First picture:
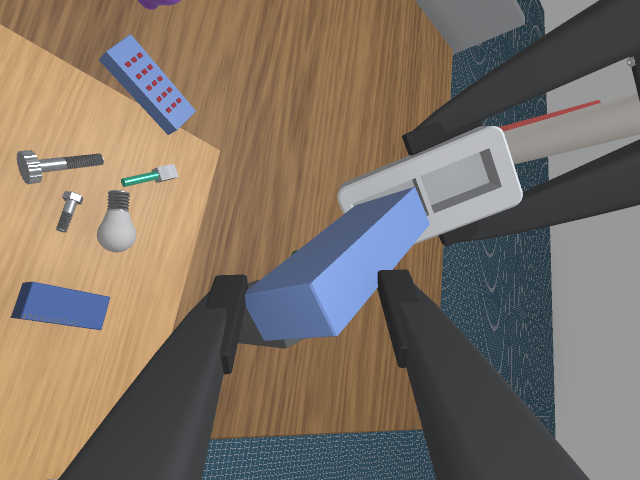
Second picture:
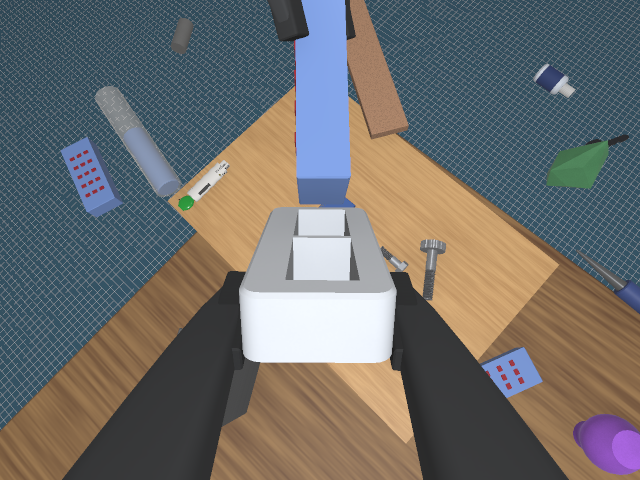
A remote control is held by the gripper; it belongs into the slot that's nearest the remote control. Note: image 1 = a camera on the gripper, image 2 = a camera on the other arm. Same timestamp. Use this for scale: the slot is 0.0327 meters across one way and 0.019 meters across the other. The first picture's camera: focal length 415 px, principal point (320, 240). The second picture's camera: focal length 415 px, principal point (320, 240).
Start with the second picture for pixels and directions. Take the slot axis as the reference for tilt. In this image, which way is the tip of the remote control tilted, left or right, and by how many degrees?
Right, 2 degrees
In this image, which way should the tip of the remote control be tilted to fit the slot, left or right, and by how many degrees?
Left, 2 degrees
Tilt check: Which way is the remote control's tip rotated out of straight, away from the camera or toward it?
The tip is rotated 31° toward the camera.
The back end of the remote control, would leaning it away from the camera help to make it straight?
No
